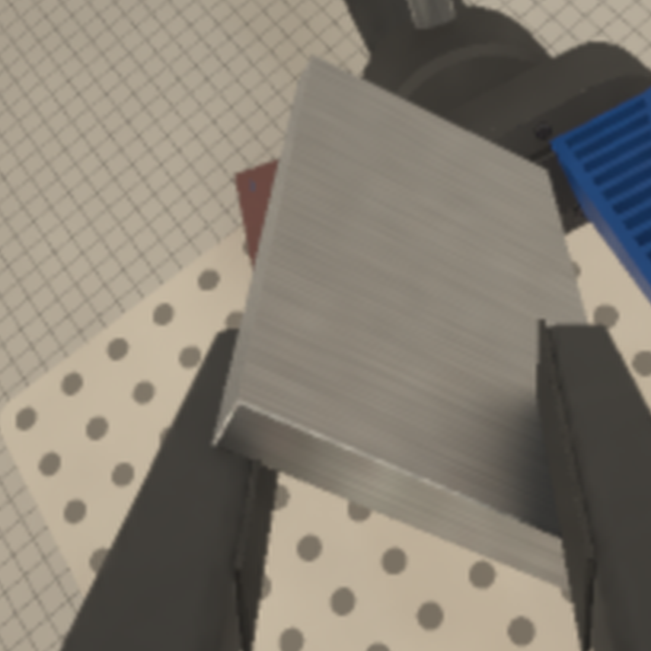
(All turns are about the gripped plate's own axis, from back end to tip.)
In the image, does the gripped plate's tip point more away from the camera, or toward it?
Away
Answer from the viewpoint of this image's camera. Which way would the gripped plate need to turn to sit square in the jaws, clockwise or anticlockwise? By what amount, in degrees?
Anticlockwise, 29°
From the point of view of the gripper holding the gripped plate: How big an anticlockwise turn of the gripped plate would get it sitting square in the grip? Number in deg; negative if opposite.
+29
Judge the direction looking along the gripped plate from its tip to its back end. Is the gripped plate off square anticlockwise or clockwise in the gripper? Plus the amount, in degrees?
Anticlockwise, 29°
